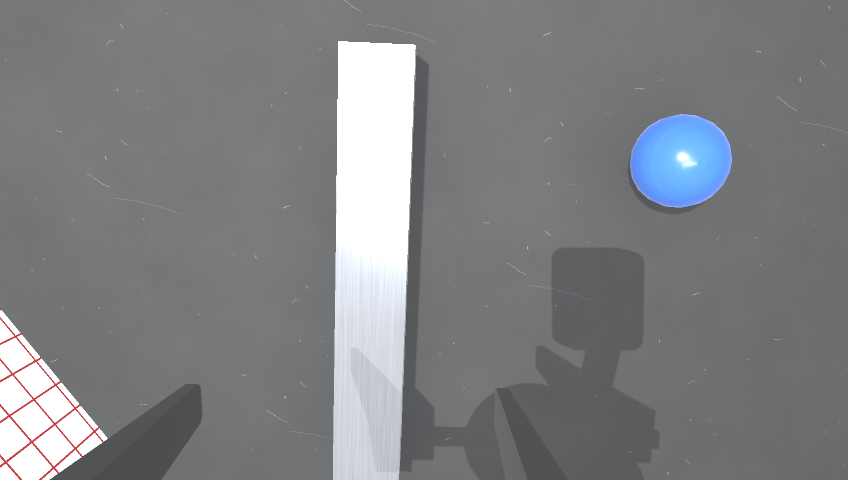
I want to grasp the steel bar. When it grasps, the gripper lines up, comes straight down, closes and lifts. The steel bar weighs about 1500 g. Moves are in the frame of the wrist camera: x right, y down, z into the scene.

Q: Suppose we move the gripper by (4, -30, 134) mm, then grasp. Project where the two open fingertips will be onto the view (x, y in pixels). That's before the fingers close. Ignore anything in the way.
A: (316, 266) and (468, 268)

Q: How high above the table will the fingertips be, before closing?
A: 5 mm

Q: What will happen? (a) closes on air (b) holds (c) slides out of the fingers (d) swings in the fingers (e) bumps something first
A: b

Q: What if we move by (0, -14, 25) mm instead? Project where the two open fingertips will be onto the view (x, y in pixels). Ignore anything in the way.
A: (233, 335) and (484, 338)

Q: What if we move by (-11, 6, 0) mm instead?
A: (162, 422) and (455, 425)
